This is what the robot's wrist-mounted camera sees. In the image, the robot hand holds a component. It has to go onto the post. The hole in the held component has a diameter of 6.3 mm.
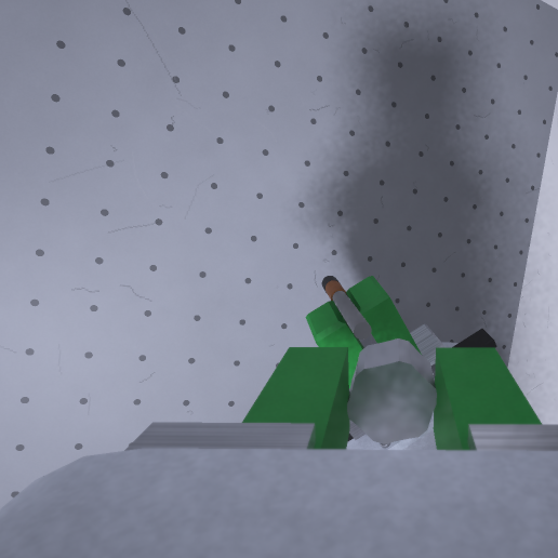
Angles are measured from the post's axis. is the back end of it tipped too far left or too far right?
left

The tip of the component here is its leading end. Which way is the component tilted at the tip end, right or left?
Right

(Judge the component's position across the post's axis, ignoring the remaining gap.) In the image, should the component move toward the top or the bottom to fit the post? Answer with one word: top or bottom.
top

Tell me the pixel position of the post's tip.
(362, 330)

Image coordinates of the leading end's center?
(392, 375)

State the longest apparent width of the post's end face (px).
18 px

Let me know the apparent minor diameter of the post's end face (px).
17 px

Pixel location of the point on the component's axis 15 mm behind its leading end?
(391, 403)

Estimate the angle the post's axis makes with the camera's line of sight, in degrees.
22°

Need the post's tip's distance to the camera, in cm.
14.9 cm

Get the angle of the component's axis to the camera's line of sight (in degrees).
24°

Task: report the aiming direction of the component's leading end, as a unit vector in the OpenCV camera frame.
[0.01, -0.27, 0.96]

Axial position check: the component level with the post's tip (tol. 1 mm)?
No

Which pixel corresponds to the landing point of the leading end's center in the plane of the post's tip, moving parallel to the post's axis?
(363, 334)

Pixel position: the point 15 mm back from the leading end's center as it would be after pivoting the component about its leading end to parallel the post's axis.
(409, 402)
